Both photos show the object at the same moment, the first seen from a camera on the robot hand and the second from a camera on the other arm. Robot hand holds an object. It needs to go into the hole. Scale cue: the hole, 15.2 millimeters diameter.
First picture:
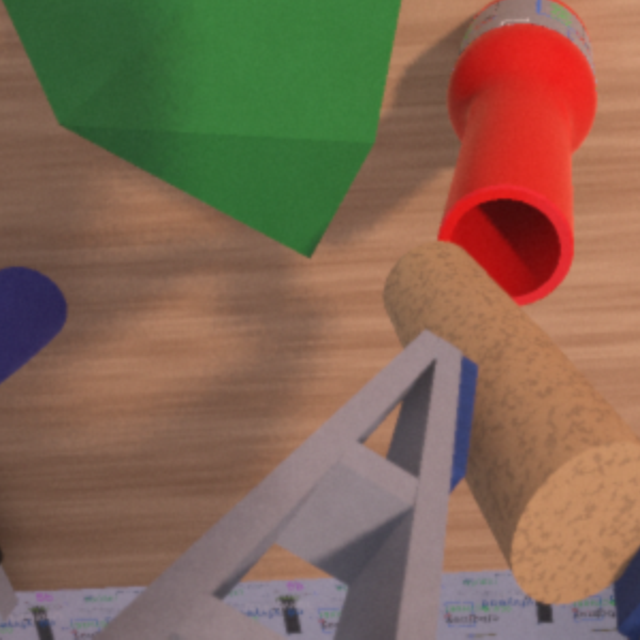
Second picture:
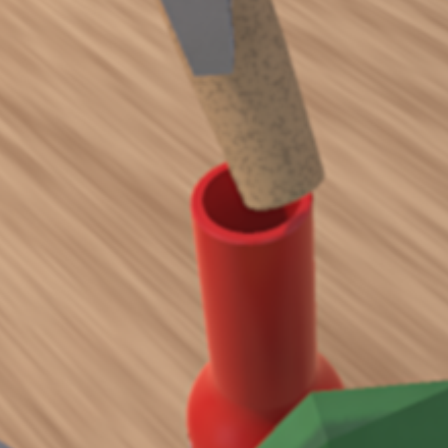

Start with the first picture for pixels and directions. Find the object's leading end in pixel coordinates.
(429, 286)
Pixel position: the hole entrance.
(505, 249)
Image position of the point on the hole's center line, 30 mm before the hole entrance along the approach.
(487, 402)
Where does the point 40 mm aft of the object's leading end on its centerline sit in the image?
(586, 514)
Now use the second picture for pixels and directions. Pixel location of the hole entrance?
(251, 197)
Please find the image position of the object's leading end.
(285, 187)
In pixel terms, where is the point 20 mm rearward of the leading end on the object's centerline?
(237, 60)
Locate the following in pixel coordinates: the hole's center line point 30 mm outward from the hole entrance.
(240, 42)
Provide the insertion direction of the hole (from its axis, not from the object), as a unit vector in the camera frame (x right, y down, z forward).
[-0.01, 0.74, 0.68]
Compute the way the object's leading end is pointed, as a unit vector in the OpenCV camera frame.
[0.31, 0.89, 0.35]
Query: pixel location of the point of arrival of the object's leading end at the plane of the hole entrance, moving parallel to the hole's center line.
(287, 230)
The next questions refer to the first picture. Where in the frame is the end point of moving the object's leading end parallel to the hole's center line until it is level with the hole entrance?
(439, 247)
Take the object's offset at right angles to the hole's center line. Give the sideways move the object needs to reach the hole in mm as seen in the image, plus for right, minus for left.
+8.8 mm
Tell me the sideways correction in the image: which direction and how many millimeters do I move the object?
Right, 8.8 mm
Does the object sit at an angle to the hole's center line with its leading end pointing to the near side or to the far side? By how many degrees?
far side, 7°
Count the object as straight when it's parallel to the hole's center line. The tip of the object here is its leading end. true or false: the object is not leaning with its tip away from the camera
false
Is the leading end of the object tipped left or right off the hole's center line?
left
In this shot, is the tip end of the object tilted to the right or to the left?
It's tilted to the left.
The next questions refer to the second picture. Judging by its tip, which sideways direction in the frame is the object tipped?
Right
